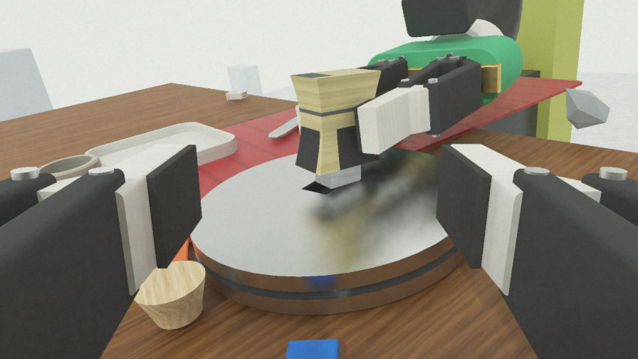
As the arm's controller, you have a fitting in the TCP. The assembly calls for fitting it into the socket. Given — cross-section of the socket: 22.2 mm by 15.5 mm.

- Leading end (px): (338, 181)
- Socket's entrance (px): (327, 183)
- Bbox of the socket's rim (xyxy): [303, 173, 351, 193]
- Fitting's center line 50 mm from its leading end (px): (336, 84)
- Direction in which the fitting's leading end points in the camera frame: [0.03, 0.94, 0.34]
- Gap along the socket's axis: 2 mm
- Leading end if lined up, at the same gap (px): (327, 180)
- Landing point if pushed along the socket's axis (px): (338, 184)
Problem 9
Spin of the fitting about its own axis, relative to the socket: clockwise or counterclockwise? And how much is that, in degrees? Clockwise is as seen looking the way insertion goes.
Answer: Clockwise, 14°
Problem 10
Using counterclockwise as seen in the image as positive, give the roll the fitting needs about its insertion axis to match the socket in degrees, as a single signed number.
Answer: 14
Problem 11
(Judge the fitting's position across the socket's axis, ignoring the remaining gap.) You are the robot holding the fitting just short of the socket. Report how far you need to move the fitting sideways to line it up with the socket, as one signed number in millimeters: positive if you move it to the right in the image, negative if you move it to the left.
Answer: -6 mm
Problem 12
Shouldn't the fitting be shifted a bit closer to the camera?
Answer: No
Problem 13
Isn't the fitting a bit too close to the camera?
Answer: Yes
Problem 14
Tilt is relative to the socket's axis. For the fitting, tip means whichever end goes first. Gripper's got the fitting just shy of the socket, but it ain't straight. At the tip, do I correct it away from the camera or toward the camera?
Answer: Away
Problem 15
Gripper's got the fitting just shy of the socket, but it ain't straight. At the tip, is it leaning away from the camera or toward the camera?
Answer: Toward
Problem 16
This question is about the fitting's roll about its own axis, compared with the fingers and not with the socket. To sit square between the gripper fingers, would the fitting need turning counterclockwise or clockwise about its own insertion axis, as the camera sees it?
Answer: Counterclockwise
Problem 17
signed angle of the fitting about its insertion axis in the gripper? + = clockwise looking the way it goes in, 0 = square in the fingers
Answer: +17°
